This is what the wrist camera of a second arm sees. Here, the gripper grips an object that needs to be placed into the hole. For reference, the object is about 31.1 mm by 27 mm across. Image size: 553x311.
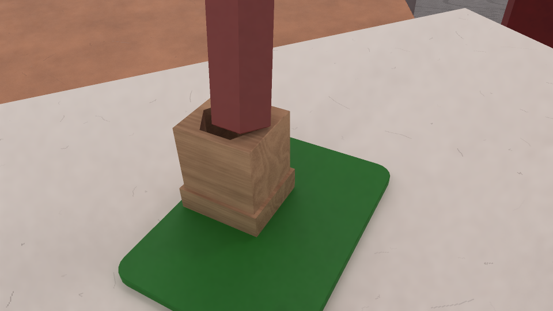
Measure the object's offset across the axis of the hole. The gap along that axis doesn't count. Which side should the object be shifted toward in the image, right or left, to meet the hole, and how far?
Left, 4.8 mm
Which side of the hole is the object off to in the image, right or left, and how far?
Right, 4.8 mm
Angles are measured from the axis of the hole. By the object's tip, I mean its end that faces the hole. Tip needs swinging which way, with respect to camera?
Away from the camera.
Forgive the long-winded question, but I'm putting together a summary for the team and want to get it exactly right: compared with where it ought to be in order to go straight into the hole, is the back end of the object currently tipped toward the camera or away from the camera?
Away
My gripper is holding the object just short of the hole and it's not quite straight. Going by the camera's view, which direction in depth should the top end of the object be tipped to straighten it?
Toward the camera
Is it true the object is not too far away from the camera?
Yes
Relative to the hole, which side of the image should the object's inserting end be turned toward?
Right
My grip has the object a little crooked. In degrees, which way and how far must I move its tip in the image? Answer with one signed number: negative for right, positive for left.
-4°
